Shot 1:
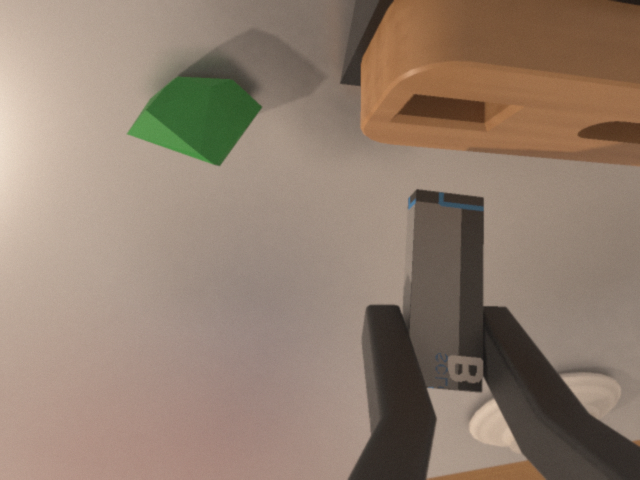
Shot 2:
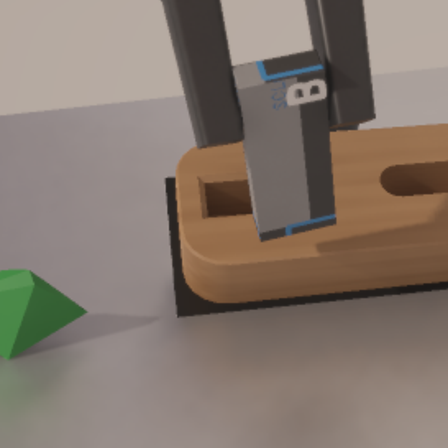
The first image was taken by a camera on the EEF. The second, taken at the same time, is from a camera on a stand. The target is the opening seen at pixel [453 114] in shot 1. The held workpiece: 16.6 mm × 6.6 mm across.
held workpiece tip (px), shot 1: (445, 197)
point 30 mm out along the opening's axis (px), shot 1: (457, 262)
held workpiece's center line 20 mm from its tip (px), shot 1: (442, 277)
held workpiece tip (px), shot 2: (295, 222)
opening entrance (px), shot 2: (250, 192)
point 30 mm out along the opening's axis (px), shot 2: (250, 104)
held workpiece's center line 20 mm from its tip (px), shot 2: (288, 158)
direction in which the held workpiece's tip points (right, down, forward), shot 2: [-0.02, 0.68, 0.73]
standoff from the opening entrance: 12.2 mm
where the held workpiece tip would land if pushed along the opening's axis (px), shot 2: (293, 256)
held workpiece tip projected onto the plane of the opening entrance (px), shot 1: (444, 149)

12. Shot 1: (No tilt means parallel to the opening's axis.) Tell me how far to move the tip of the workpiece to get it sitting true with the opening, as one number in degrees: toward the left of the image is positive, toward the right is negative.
3°

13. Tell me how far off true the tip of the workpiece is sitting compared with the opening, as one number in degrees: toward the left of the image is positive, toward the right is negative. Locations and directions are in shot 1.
-3°

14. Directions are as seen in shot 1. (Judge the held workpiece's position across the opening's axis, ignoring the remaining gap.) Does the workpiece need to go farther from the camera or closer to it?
Closer to the camera, by 20.3 mm.

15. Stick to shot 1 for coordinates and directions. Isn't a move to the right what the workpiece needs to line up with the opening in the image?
Yes

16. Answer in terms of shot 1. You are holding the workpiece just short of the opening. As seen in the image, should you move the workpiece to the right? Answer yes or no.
Yes

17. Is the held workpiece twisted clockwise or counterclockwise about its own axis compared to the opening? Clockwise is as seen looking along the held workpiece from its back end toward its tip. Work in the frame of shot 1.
counterclockwise

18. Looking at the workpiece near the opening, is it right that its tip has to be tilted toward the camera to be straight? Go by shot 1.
Yes

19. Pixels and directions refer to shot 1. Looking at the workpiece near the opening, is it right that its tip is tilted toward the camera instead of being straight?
No

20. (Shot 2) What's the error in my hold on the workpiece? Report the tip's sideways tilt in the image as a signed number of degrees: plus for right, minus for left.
6°

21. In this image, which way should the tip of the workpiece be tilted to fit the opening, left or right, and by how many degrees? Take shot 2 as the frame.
Left, 6 degrees
